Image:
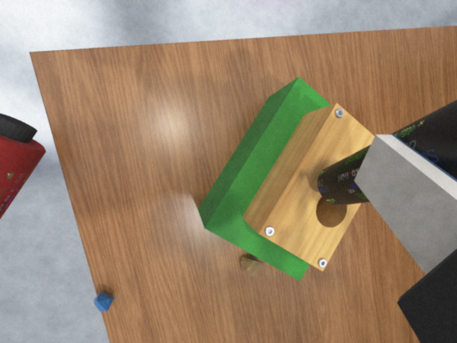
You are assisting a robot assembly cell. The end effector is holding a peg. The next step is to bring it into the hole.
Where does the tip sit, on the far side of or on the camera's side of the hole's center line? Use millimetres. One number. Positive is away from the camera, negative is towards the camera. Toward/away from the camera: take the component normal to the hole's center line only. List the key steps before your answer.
Tip at (336, 185), hole at (331, 209)
Gap along the axis ≈ 10.9 mm
Pushed straight in, it lands at (325, 183)
Its miss has a component of 13.2 px towards the camera
Scale that way ≈ 1.13 px/mm
Offset = 13.2 / 1.13 = 11.7 mm
Answer: -11.7
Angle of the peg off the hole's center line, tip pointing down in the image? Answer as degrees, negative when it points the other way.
12
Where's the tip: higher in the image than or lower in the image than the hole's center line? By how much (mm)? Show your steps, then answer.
Tip at (336, 185), hole at (331, 209)
Gap along the axis ≈ 10.9 mm
Pushed straight in, it lands at (325, 183)
Its miss has a component of 23.6 px up in the image
Scale that way ≈ 1.34 px/mm
Offset = 23.6 / 1.34 = 17.6 mm
Answer: Higher, 17.6 mm
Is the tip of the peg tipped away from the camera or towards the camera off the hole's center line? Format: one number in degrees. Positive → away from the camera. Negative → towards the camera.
18
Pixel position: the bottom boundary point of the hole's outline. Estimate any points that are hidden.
(327, 227)
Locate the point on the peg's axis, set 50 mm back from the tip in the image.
(392, 168)
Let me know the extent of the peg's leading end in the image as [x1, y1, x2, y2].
[319, 169, 353, 202]
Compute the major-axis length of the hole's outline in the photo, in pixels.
36 px
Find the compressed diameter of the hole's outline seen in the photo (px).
30 px
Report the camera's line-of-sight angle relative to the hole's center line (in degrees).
43 deg
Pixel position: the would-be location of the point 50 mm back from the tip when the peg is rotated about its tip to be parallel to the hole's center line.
(419, 200)
